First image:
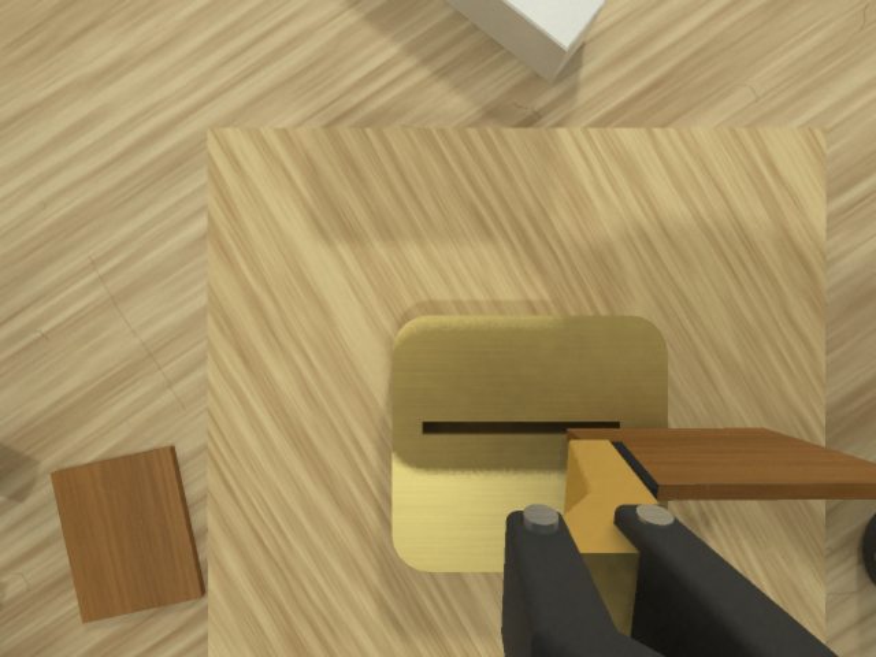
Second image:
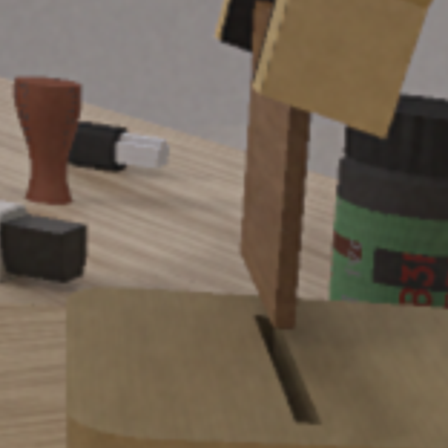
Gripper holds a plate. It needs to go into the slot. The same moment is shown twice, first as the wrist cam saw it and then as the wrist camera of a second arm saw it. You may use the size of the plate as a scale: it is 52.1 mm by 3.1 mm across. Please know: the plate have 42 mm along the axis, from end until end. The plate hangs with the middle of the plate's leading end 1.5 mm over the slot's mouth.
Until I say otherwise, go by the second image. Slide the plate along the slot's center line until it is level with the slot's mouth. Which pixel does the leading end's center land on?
(264, 298)
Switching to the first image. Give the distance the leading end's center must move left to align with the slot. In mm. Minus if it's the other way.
38
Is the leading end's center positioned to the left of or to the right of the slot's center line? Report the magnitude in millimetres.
right, 38 mm
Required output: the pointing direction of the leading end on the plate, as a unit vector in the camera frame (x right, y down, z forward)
[-0.02, -0.02, 1.00]
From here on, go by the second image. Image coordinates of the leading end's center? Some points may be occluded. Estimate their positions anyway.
(264, 288)
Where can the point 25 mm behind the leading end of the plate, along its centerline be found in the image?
(275, 128)
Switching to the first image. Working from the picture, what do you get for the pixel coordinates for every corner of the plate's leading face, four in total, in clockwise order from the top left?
(566, 428), (763, 427), (763, 439), (566, 440)
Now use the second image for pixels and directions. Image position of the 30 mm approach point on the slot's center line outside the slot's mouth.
(297, 144)
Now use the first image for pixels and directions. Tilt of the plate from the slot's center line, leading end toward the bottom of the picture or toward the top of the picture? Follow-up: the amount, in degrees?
up, 1 degree
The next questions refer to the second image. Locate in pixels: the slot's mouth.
(284, 364)
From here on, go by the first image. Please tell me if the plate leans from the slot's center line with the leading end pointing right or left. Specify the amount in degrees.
left, 1 degree
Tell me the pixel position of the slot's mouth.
(520, 428)
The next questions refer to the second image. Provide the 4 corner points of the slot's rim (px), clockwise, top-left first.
(253, 315), (275, 316), (322, 424), (295, 423)
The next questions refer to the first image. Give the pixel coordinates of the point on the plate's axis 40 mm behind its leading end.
(781, 488)
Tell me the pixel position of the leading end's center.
(665, 434)
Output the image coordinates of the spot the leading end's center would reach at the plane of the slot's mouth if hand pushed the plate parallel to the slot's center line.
(662, 432)
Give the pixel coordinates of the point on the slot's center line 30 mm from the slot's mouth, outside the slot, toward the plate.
(550, 459)
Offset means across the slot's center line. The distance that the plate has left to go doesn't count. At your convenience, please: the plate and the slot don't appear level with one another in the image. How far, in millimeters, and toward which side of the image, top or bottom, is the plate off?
Toward the bottom, 1 mm
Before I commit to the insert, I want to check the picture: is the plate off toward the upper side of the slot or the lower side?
It's off toward the lower side in the picture.
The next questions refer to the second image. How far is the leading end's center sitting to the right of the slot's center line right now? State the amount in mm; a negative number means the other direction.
-4
